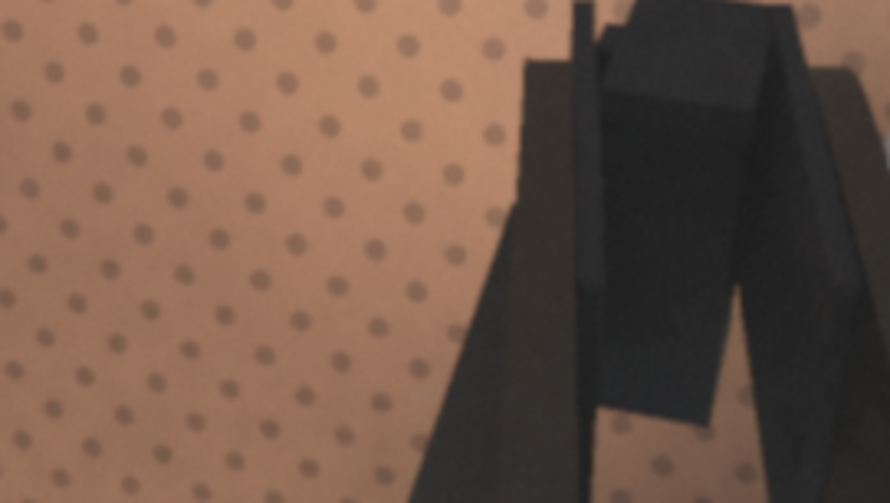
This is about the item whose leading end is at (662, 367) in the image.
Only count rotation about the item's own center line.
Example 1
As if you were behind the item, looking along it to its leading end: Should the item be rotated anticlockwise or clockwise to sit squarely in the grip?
anticlockwise
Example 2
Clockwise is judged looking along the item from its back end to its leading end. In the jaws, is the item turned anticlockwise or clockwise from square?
clockwise
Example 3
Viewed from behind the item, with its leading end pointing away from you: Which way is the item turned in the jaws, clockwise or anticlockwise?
clockwise
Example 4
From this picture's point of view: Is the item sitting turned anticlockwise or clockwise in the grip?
clockwise
